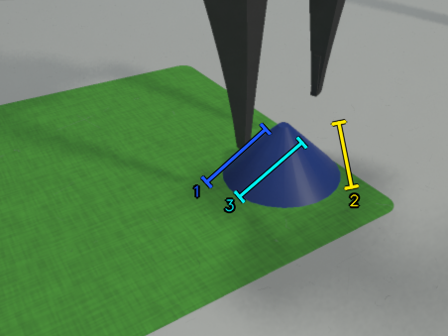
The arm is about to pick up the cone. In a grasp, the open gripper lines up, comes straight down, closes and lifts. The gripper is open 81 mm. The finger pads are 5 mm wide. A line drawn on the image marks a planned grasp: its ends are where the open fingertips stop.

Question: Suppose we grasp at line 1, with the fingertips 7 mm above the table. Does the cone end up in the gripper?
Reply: No.
